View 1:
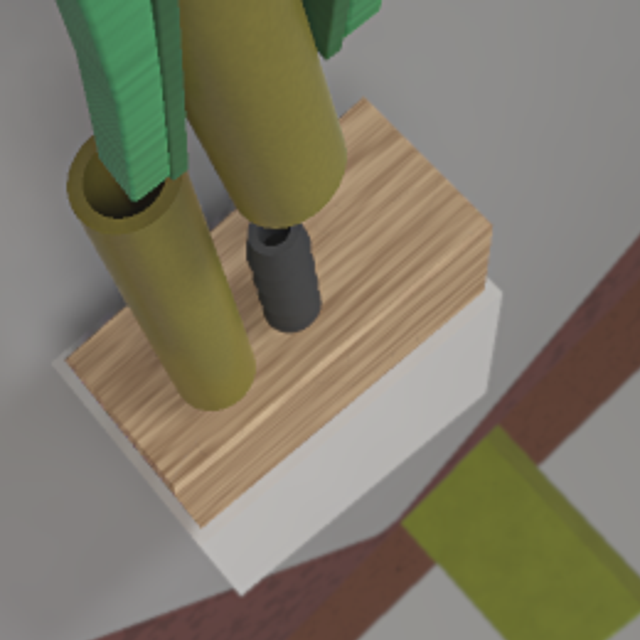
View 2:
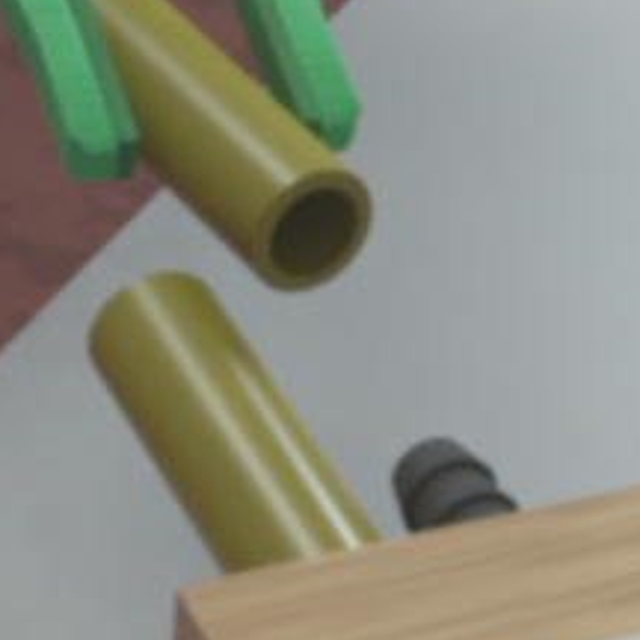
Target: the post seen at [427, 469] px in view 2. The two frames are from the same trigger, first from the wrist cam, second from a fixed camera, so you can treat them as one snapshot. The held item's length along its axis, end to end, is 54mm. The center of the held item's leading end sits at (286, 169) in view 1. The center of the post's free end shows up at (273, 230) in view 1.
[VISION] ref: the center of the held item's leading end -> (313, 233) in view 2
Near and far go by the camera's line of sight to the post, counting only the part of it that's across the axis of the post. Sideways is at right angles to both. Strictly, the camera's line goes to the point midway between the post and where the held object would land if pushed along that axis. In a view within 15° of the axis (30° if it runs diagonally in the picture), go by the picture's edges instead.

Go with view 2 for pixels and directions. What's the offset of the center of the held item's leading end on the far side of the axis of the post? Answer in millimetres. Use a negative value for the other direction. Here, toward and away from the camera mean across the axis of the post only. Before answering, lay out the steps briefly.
View 2: leading end at (313, 233), post at (427, 469)
View 1: leading end at (286, 169), post at (273, 230)
Let g be the gap along the axis, d the offset away from view 2's camera, and s the offset to the right in view 2
s ≈ 4.9 mm
In view 2 it looks 28.0 mm out along the axis: 0.73 g - 0.68 d + 0.01 s = 28.0
In view 1 it looks 6.1 mm out along the axis: 0.57 g + 0.82 d - 0.1 s = 6.1
Solving: g = 27.8 mm, d = -11.3 mm
Answer: -11.3

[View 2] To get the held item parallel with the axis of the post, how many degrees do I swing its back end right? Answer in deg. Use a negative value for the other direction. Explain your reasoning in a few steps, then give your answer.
Leading end at (313, 233)
30 mm back along its center line: (178, 104)
If it were straight, that would be at (209, 90)
The difference has a component of 32.9 px left
At about 8.68 px/mm, that's 32.9 / 8.68 = 3.8 mm
Its back end leans asin(3.8 / 30) = 7° that way, so its leading end points right
Answer: +7

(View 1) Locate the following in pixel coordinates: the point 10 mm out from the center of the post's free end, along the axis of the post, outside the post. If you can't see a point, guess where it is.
(263, 189)

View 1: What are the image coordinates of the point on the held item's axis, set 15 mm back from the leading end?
(252, 88)

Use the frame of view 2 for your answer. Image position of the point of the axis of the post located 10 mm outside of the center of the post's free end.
(388, 413)

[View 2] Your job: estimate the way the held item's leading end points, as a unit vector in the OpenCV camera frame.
[0.50, 0.47, -0.73]

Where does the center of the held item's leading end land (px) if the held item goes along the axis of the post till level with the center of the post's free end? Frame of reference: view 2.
(422, 381)

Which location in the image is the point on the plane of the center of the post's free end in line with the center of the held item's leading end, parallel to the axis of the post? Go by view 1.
(311, 289)

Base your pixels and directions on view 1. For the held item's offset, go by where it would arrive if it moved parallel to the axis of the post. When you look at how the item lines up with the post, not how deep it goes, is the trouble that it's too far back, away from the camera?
No

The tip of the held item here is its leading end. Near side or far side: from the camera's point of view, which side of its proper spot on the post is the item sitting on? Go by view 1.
Near side

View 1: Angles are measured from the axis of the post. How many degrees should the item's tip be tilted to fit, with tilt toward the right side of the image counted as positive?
-7°

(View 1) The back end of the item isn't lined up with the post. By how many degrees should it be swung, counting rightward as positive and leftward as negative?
+7°
